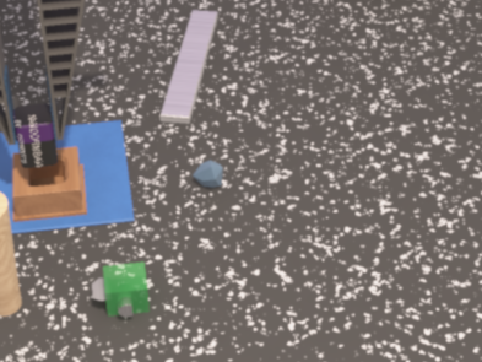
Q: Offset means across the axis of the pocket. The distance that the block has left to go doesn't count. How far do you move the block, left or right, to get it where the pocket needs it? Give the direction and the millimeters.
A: 2 mm right
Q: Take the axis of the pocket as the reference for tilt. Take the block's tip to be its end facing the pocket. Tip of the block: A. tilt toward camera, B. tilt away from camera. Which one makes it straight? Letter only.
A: B
